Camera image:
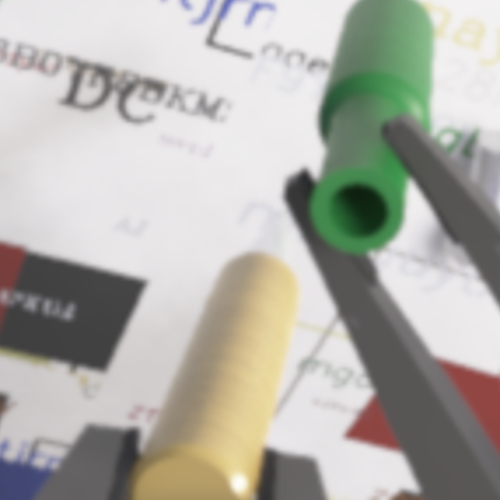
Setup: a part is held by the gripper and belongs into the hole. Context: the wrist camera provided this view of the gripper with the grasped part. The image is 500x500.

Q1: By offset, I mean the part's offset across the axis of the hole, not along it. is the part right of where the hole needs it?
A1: no

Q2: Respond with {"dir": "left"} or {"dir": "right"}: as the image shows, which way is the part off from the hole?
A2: {"dir": "left"}

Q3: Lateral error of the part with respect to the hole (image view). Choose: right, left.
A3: Left

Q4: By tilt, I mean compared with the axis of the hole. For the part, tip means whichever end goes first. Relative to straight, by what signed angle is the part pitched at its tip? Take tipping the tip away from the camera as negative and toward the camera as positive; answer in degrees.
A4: -9°

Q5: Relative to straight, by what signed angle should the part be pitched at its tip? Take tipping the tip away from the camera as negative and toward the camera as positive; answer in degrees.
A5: +9°

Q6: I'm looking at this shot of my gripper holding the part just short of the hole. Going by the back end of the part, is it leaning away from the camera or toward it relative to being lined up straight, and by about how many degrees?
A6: Toward the camera, 9°
